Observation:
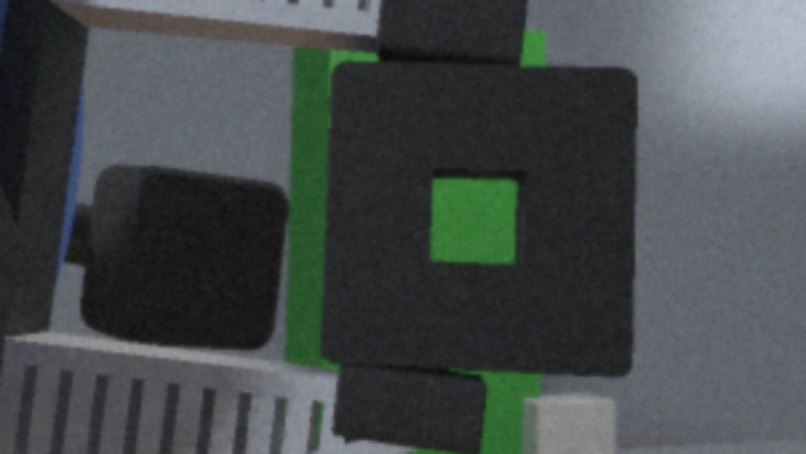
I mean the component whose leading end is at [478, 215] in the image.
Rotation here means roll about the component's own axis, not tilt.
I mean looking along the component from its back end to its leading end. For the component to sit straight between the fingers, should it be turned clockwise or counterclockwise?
Counterclockwise
